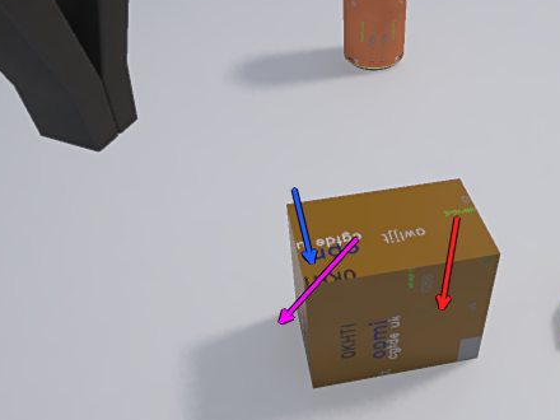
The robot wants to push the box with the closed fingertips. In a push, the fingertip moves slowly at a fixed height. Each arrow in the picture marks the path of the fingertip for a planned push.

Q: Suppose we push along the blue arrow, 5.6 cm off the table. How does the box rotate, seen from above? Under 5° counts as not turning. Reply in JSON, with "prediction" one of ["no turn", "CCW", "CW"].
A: {"prediction": "CCW"}
